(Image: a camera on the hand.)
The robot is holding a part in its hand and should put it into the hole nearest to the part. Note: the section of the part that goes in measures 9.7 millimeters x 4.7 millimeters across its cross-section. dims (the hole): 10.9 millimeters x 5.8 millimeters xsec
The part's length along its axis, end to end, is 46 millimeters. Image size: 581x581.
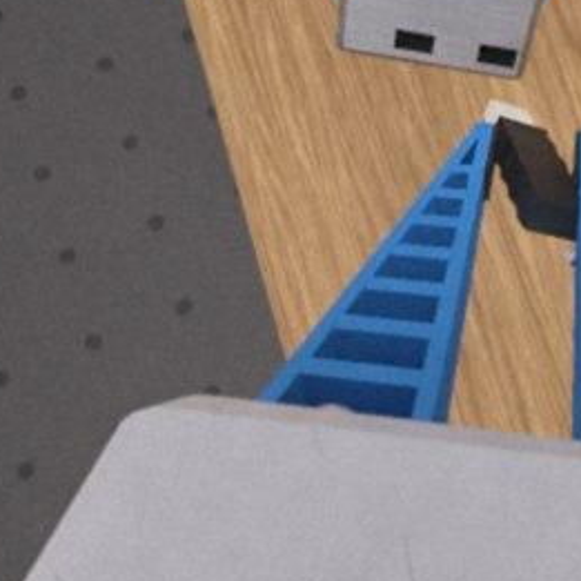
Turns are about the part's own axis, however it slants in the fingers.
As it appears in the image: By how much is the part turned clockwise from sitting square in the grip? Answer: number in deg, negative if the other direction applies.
22
